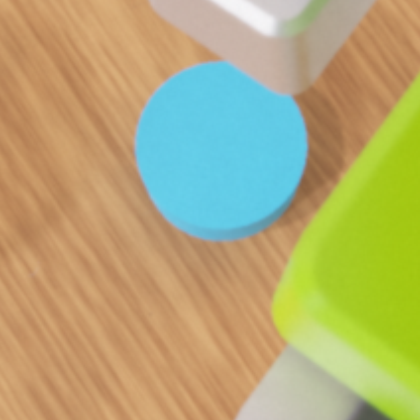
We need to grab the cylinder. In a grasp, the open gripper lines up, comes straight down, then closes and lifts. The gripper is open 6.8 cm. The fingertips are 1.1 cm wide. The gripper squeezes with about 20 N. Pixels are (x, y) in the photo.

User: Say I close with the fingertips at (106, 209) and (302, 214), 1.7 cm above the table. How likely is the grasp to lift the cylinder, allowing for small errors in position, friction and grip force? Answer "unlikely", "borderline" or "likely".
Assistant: unlikely
